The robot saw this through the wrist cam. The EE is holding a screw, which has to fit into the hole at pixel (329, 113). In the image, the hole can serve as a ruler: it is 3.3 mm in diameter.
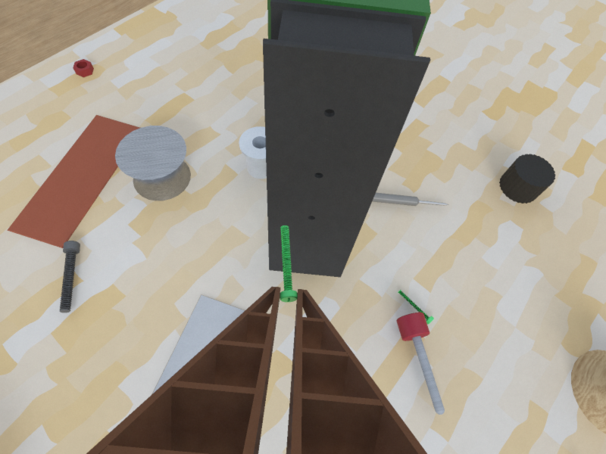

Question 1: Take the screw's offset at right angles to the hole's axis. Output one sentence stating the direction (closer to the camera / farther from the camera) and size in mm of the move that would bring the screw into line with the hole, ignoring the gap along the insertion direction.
Move it 34.8 mm closer to the camera.

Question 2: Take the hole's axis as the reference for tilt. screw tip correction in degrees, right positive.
9

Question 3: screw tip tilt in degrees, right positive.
-9

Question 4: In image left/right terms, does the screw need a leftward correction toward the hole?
No

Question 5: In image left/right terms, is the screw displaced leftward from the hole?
Yes

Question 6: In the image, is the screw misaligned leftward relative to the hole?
Yes
